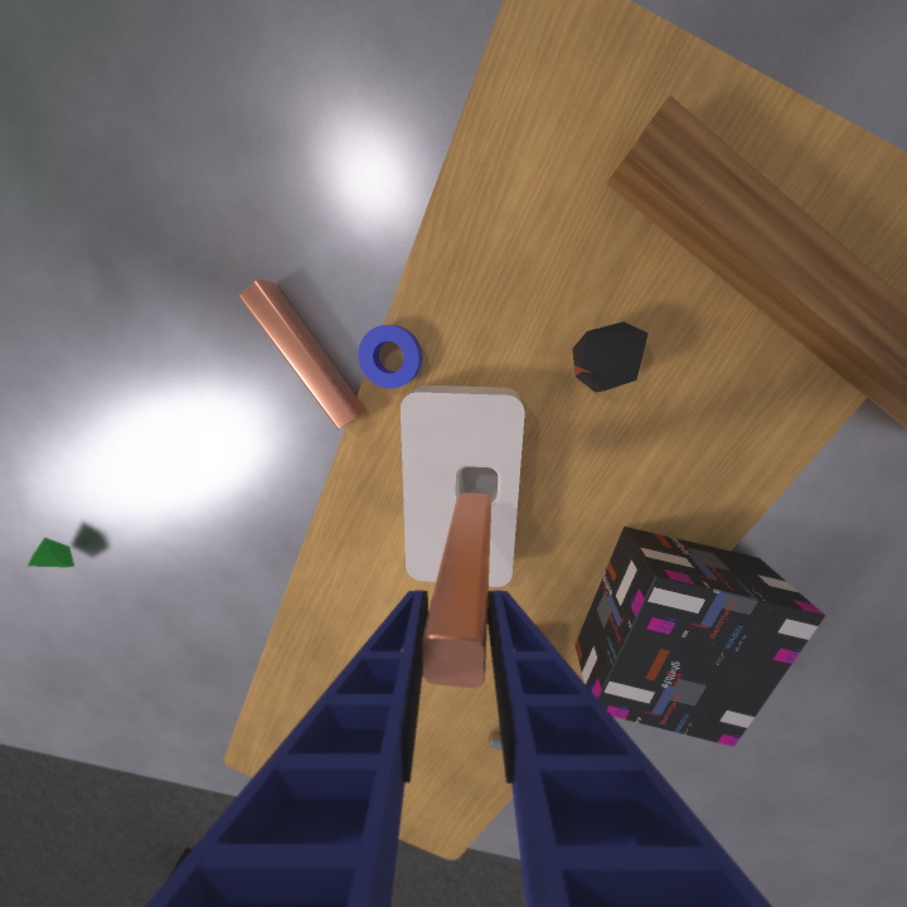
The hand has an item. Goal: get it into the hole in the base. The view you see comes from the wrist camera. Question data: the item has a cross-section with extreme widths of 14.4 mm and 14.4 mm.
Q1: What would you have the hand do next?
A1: It's lined up and straight, so guide it straight in.
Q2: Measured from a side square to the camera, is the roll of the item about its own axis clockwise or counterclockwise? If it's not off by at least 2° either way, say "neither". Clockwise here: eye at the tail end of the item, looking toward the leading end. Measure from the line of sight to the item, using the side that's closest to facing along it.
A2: Counterclockwise
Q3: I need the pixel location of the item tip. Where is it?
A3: (473, 508)
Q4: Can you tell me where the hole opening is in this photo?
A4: (478, 486)
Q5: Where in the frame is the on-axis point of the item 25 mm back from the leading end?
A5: (469, 541)
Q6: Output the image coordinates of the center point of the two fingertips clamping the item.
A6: (458, 606)
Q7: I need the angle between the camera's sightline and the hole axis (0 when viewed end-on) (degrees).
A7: 24.1
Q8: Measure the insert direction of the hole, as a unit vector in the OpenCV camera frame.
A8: [0.11, -0.32, 0.94]
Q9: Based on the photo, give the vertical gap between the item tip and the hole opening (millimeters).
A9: 25
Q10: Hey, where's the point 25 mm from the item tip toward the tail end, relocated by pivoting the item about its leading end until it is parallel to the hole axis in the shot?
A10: (469, 541)
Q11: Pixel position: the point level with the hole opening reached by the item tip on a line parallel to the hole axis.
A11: (476, 484)
